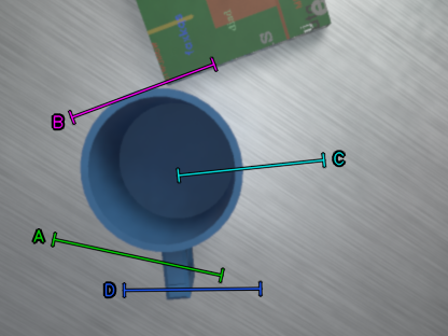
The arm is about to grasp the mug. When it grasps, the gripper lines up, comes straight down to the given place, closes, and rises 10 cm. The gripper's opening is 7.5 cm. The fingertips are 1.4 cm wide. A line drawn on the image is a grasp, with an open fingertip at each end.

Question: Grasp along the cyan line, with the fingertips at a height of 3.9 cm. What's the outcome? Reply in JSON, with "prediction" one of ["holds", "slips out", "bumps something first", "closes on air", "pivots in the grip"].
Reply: {"prediction": "holds"}
